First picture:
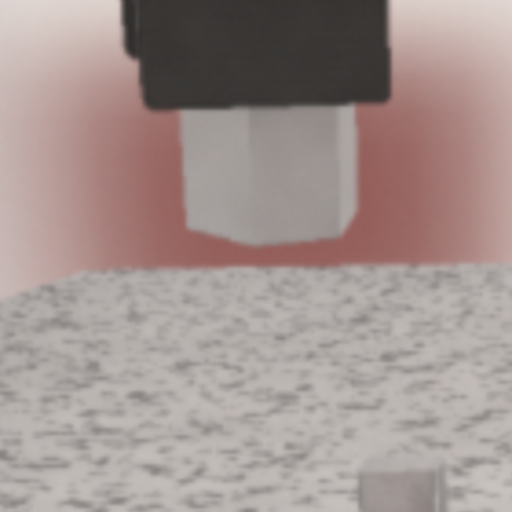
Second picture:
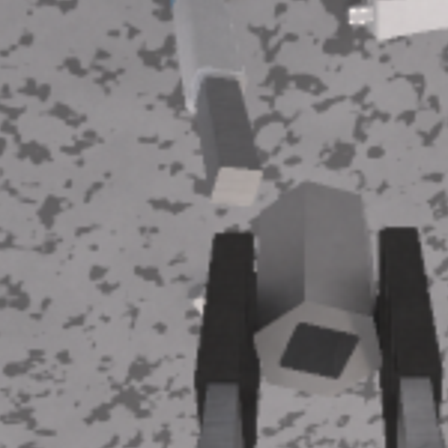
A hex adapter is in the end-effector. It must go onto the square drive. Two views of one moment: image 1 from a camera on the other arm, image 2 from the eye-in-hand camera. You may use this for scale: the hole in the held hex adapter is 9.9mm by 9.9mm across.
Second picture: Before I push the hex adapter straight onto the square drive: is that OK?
No. Tilt the hex adapter's tail end 12 deg to the right, pivoting on its leading end. Shift the hex adapter 13.1 mm to the left and 10.3 mm further from the camera. Then push it straight on.
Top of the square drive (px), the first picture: x=402, y=463
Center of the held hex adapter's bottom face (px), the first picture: x=273, y=221
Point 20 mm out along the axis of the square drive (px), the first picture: x=395, y=291
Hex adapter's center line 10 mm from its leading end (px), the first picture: x=270, y=135
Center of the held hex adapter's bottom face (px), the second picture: x=316, y=224
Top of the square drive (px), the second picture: x=236, y=186
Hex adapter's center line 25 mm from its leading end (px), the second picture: x=318, y=343
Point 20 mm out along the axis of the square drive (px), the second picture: x=250, y=256
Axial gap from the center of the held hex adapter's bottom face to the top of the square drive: 27.6 mm
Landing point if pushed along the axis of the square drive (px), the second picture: x=286, y=131
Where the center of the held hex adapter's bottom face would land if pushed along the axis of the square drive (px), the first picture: x=287, y=453
